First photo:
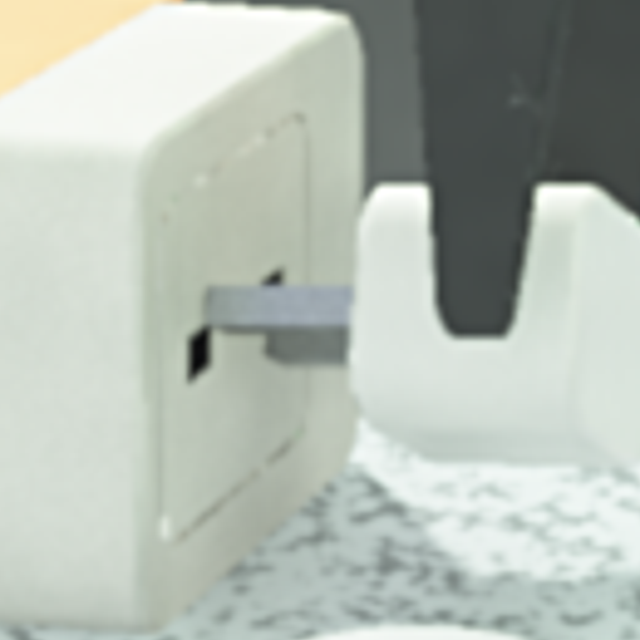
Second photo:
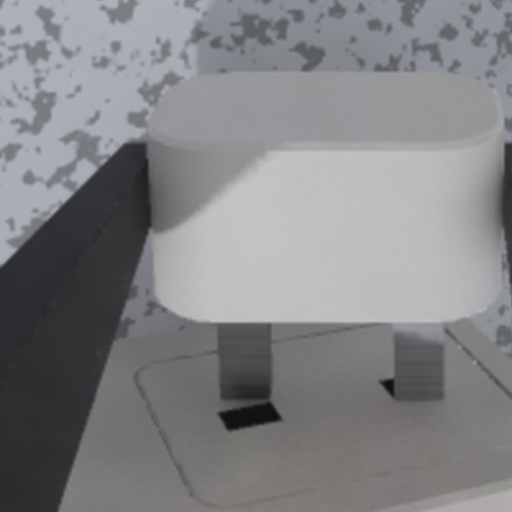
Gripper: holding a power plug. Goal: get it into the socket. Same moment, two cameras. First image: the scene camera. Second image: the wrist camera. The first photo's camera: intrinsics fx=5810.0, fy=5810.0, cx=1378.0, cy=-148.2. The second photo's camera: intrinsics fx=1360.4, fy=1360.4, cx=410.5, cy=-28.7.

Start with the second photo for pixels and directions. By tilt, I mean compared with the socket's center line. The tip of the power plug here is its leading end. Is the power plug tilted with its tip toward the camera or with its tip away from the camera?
It's tilted 4° with its tip away from the camera.
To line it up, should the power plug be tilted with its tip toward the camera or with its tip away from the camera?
Tilt it 4° with its tip toward the camera.
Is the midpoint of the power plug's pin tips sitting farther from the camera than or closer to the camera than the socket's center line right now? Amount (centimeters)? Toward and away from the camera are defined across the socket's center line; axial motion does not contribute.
0.02 cm farther
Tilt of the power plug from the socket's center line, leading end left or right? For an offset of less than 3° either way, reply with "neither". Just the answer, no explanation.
neither
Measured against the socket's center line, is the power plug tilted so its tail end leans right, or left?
left
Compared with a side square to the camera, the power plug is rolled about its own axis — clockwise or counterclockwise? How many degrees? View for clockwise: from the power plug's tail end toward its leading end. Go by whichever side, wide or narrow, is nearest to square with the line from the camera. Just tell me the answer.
4° clockwise
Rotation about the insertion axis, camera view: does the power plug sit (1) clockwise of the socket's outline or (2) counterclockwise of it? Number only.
1
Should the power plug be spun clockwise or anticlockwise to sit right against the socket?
anticlockwise
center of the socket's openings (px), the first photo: (236,323)
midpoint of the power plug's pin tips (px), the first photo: (242,326)
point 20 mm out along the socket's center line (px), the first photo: (425,337)
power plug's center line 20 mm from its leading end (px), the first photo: (434,328)
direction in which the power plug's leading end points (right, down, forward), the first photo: [-1.00, 0.00, 0.09]
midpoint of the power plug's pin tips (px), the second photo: (332,394)
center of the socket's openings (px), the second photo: (332,400)
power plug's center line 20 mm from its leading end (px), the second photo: (330,252)
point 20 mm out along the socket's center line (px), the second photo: (335,254)
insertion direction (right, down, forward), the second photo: [-0.03, 0.98, 0.21]
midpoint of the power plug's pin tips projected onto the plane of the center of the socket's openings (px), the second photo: (332,399)
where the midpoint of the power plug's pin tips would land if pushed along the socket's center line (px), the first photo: (236,325)
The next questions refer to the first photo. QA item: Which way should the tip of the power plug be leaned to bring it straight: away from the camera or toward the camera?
The tip should be leaned 2° away from the camera.
